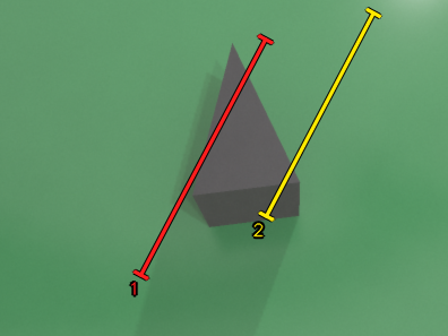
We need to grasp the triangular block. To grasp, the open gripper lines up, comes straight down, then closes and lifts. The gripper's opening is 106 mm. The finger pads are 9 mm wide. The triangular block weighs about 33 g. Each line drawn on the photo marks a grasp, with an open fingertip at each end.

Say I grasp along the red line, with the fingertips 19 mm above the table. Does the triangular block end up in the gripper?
Yes.
